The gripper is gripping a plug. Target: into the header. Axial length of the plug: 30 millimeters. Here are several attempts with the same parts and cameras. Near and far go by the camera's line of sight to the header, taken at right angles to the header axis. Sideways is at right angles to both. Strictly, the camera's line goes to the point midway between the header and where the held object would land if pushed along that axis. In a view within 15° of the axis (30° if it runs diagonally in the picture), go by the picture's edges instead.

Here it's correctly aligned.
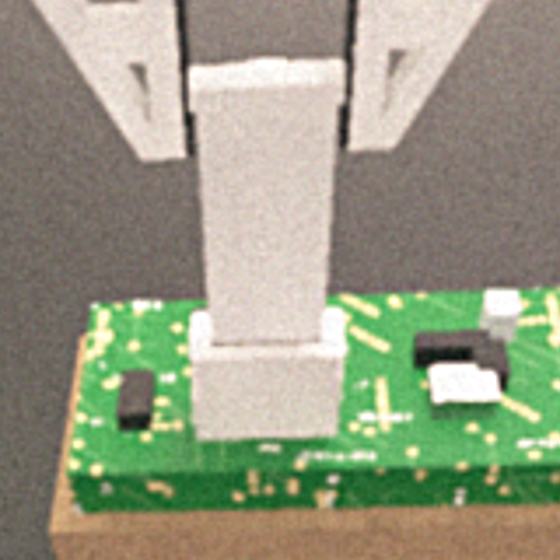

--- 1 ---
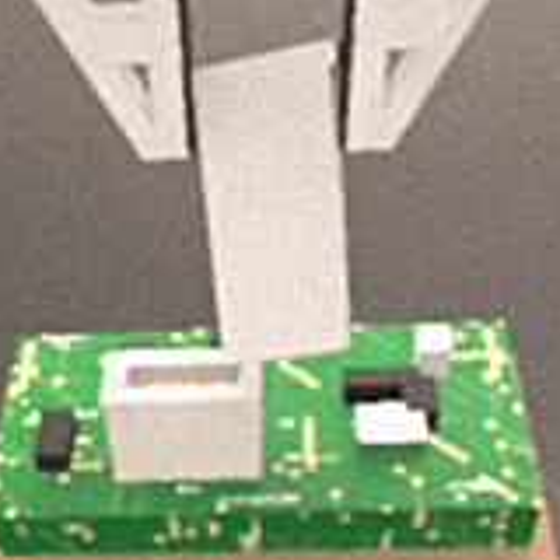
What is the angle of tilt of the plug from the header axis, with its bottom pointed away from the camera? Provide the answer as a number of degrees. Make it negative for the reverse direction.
-29.5
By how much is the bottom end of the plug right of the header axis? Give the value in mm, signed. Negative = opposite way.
13
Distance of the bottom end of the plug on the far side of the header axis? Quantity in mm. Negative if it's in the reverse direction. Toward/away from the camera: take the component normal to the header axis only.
-2
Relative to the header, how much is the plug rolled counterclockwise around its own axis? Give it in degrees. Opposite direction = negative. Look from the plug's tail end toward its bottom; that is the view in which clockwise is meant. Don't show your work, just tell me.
-11.4
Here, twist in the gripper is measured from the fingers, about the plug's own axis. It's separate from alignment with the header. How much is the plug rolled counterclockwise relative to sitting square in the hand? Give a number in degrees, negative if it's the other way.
-12.9

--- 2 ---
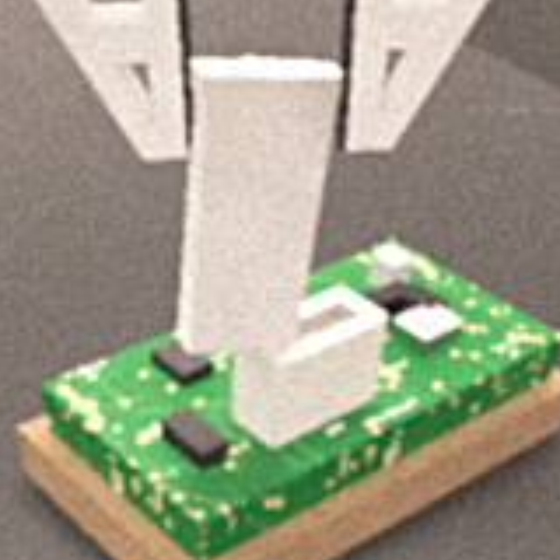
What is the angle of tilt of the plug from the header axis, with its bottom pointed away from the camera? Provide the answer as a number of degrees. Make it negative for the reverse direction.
-4.5
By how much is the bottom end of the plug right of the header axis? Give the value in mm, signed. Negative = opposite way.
-10
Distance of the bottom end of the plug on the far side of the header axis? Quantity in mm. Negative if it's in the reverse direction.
-10
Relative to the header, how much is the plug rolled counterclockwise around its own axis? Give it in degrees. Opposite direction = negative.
-20.0
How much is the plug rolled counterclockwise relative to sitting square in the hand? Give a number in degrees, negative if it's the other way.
20.8

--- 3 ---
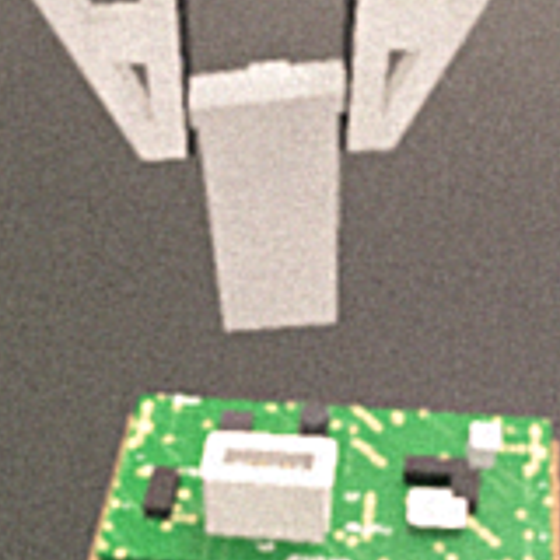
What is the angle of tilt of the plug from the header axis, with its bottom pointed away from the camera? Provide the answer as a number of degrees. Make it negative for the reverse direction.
7.4
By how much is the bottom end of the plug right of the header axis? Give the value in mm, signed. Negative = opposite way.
2
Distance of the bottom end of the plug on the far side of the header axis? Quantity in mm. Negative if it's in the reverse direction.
0
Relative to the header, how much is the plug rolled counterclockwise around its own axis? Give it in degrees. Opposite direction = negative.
6.5
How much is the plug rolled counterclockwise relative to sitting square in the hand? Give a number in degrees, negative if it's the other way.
-0.8

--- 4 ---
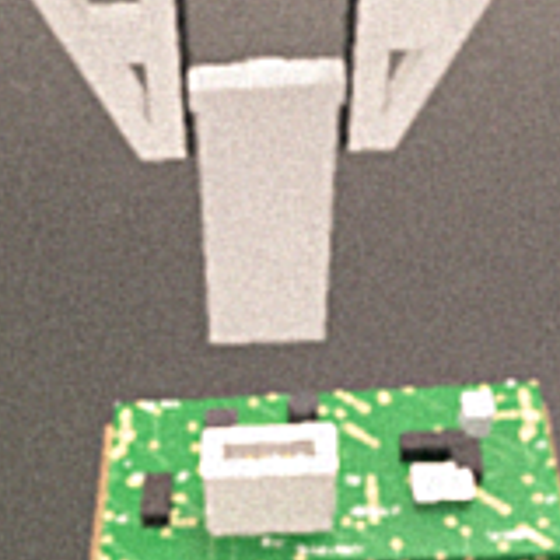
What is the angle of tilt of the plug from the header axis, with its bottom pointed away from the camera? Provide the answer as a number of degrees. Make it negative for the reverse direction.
-1.5
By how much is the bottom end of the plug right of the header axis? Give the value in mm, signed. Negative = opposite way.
0
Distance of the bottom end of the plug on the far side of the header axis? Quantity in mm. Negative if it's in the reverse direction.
-2
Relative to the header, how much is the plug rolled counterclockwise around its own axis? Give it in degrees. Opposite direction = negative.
1.0
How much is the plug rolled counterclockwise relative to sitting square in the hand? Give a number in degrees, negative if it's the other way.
1.0

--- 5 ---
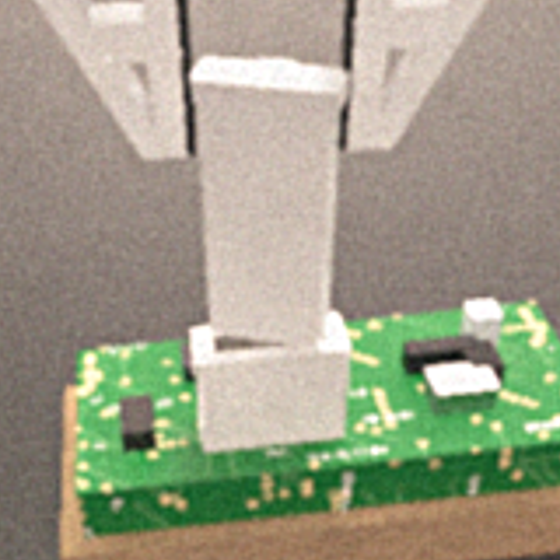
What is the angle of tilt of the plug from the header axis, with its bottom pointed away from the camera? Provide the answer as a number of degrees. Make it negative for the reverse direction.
7.7
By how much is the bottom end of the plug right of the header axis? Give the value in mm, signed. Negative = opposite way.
0
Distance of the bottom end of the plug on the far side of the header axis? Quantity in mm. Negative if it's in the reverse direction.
0
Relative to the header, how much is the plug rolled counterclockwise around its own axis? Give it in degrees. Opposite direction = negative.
-23.4
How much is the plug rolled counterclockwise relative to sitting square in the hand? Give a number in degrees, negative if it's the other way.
-16.4

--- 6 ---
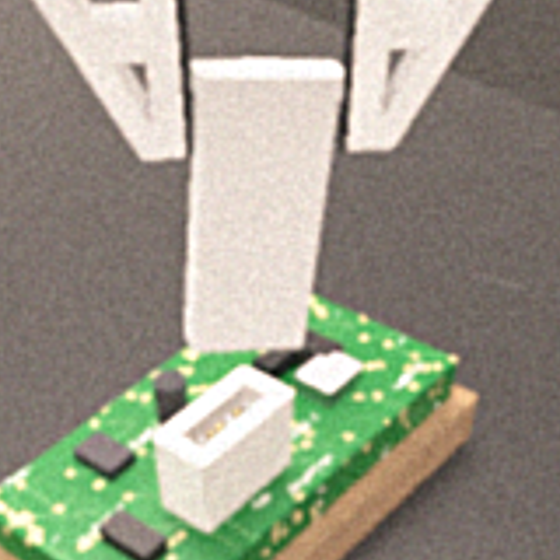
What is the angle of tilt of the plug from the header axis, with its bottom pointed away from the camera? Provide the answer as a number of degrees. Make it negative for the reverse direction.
-7.0
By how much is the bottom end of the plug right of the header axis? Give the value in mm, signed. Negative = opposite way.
3
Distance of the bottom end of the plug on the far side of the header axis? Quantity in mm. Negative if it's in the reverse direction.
-3
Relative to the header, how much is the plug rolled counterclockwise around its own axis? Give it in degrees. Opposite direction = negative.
-36.4
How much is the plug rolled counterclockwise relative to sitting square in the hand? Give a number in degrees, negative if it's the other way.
14.2

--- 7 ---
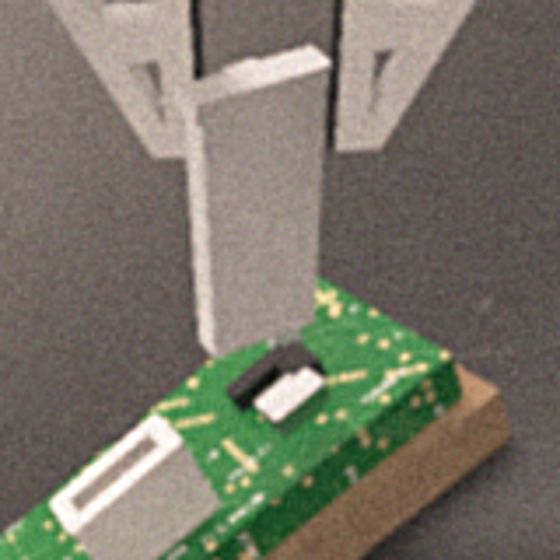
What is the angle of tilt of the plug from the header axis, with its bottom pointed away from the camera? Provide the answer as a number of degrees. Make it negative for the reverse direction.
10.0
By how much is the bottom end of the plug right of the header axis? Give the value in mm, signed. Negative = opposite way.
27
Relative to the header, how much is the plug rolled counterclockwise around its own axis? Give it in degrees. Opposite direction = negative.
-1.8
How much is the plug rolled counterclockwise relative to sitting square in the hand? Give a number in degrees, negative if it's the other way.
27.9
